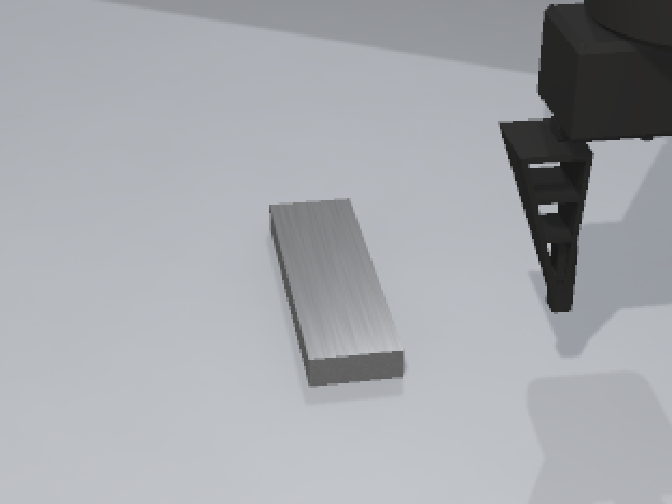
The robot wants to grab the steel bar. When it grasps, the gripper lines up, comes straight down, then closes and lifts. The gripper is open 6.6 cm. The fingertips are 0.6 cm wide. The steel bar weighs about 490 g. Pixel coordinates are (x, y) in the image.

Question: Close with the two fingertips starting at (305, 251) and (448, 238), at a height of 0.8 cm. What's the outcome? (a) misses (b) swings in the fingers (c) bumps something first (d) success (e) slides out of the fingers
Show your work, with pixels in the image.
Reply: Way in: a finger hits the steel bar at (289, 248).
Answer: c
